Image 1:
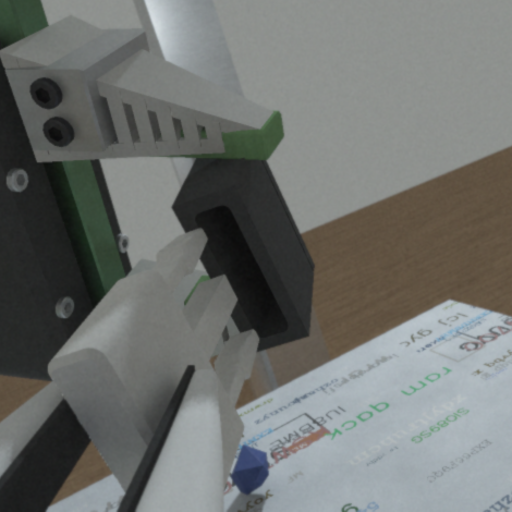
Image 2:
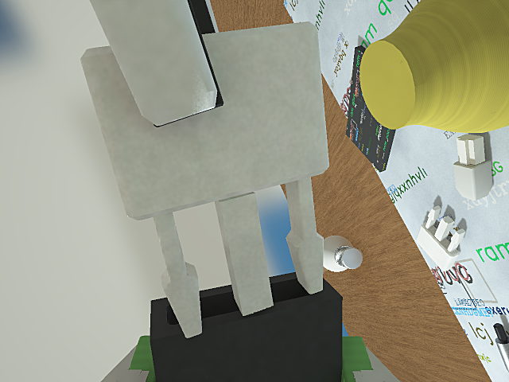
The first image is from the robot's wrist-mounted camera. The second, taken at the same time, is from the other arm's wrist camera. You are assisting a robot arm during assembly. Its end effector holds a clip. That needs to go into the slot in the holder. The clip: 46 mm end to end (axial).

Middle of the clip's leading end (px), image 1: (219, 290)
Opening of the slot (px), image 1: (243, 274)
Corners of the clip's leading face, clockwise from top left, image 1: (175, 236), (201, 227), (260, 340), (235, 348)
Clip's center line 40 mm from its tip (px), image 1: (144, 430)
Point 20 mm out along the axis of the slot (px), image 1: (227, 339)
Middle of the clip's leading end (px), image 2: (253, 304)
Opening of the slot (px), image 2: (244, 298)
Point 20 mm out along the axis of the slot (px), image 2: (237, 202)
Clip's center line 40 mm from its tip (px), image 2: (212, 78)
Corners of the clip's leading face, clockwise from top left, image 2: (181, 318), (310, 275), (323, 289), (185, 339)
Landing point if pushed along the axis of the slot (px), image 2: (254, 312)
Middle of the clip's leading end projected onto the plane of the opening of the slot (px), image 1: (220, 285)
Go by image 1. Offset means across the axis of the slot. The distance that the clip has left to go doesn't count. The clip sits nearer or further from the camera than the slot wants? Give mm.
Further, 3.6 mm.
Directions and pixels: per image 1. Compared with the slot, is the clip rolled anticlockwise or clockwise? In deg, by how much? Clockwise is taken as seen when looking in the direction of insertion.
Anticlockwise, 2 degrees
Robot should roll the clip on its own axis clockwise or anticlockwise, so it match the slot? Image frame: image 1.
clockwise
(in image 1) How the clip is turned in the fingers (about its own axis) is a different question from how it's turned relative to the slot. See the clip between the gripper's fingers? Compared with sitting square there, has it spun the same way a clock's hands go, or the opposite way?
It has spun the opposite way to a clock's hands, by 23°.
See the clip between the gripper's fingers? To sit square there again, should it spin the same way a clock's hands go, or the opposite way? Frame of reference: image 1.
It should spin the same way as a clock's hands, by 23°.
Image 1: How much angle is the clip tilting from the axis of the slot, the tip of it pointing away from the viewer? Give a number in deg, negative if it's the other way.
3
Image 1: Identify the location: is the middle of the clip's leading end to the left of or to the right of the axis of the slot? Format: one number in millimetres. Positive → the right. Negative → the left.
-3.8
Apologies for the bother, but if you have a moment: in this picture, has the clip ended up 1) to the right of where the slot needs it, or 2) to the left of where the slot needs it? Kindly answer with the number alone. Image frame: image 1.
2
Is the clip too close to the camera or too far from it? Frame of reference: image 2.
Too close
